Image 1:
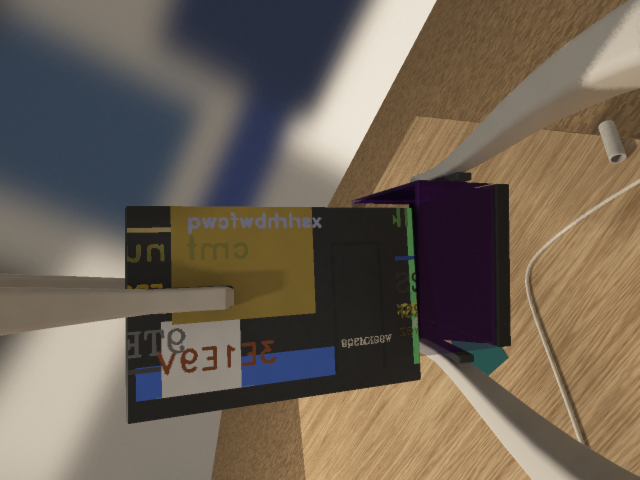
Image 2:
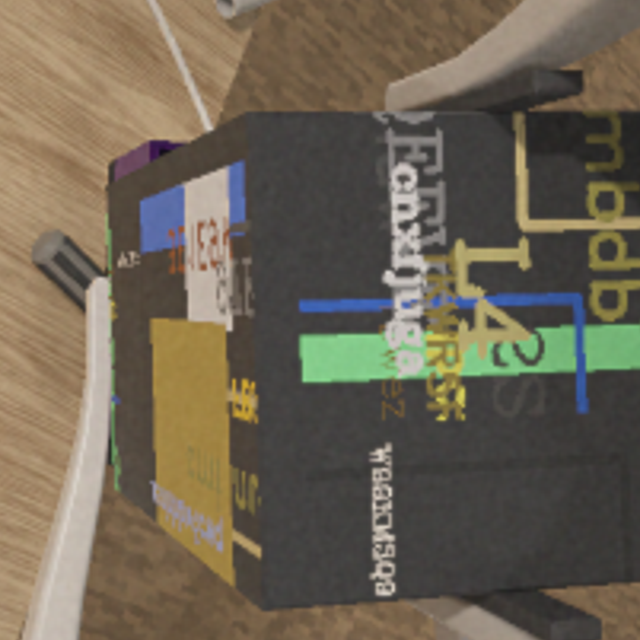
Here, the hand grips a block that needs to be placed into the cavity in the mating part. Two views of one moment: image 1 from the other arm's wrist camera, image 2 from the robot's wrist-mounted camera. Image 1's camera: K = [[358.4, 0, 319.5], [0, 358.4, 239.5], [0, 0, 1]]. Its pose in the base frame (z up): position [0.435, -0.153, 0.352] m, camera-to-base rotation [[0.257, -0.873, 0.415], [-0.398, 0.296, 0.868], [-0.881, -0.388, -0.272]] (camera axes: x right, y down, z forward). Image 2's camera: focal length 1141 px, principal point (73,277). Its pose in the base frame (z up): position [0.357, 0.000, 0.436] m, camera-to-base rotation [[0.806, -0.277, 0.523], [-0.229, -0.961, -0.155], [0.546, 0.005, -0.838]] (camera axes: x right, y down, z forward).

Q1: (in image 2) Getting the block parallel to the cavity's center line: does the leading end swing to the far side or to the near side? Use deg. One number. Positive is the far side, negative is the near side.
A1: -1

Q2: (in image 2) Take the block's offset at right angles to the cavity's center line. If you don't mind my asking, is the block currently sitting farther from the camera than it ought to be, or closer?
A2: closer

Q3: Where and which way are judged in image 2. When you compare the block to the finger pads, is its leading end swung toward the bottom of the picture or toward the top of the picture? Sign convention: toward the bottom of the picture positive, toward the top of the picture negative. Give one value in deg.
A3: 0

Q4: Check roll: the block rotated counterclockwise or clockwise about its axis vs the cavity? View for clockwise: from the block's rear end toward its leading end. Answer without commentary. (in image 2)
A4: counterclockwise

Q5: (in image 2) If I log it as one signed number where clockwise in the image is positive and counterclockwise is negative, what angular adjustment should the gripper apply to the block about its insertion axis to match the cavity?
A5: 3°

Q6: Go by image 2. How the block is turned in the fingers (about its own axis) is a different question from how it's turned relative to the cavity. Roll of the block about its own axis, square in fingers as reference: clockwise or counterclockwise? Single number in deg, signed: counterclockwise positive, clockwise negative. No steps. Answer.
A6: 0
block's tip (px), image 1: (379,287)
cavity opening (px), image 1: (378,263)
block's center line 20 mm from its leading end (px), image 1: (325,291)
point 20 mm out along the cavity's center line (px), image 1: (327,264)
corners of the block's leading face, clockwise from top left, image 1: (351,227), (411,210), (421,377), (356,342)
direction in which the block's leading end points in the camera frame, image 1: [0.96, -0.02, 0.29]
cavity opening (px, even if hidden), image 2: (296,302)
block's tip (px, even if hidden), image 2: (254,331)
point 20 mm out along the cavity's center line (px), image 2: (344,303)
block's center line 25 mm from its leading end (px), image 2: (308,336)
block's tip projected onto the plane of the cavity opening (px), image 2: (249,330)
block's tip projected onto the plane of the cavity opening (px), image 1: (385,287)

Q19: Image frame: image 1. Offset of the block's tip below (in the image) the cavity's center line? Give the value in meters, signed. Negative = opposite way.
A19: 0.0088

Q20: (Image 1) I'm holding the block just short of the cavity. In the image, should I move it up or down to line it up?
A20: up

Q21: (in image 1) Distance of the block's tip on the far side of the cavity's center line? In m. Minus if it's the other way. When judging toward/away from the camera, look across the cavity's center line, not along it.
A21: -0.0042

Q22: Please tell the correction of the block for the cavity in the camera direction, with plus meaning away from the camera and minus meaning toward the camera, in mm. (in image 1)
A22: +4.2 mm
